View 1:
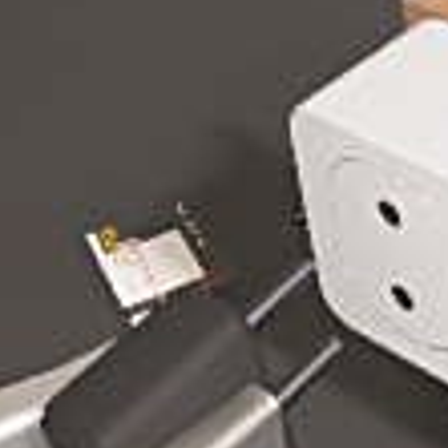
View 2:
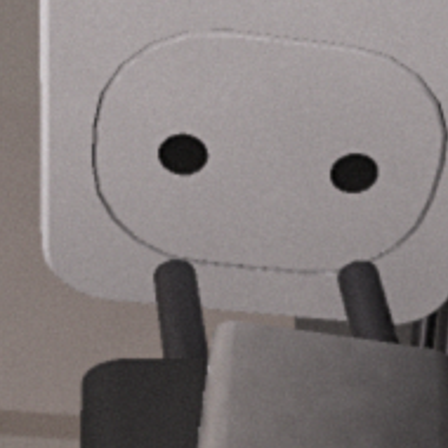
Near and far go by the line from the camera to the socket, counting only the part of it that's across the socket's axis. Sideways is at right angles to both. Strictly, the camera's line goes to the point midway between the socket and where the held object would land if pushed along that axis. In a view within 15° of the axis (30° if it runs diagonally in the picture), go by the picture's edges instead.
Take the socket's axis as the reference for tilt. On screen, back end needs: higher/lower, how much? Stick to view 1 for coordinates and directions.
Higher, 5°

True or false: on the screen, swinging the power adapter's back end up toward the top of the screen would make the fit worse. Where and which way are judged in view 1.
False

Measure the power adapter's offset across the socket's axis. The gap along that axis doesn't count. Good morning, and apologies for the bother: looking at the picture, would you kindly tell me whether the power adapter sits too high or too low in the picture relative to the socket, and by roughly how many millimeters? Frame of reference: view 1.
Too high, by 1.2 mm

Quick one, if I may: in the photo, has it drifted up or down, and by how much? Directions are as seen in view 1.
Up, 1.2 mm

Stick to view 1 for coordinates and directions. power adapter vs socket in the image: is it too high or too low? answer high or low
high

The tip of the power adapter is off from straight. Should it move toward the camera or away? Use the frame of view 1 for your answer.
away

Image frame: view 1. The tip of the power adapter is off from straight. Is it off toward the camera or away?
toward
